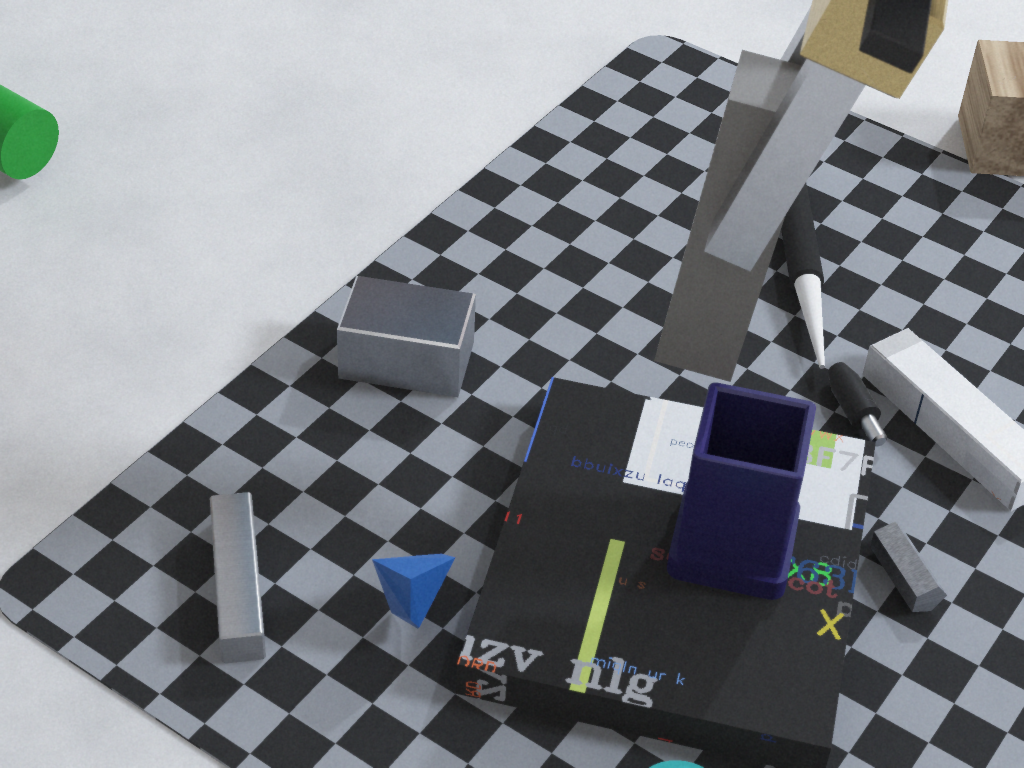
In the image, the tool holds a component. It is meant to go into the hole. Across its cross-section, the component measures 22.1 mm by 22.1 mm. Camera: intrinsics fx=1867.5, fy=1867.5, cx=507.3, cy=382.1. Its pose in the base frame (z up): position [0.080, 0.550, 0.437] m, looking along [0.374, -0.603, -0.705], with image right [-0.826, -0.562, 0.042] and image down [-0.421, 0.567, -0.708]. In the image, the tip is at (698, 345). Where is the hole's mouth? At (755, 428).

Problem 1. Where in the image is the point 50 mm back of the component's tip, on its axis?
(739, 212)
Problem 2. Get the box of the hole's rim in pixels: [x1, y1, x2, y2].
[703, 388, 806, 469]
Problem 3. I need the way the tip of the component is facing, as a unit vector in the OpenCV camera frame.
[-0.14, 0.69, 0.71]
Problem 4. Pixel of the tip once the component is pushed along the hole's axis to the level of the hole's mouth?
(695, 368)
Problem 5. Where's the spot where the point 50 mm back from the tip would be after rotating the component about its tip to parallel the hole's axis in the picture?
(720, 208)
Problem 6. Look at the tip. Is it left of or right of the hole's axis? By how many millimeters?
Left, 19.6 mm
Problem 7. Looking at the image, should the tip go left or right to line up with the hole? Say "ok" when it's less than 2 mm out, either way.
Right
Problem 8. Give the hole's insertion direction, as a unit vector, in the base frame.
[0.00, 0.00, -1.00]
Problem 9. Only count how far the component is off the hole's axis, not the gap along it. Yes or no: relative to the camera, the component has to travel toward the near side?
Yes
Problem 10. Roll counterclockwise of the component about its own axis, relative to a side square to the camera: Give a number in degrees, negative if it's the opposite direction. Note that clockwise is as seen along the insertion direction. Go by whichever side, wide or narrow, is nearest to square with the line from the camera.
2
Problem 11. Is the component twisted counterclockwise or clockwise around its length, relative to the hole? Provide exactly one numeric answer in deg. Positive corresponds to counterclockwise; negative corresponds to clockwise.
0
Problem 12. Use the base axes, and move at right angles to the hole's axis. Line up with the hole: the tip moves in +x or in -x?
-x
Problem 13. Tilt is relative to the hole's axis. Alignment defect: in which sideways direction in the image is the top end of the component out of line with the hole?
Right
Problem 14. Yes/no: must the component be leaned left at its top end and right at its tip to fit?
yes
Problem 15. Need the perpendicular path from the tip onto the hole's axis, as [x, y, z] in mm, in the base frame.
[-25.6, 10.6, 0.0]
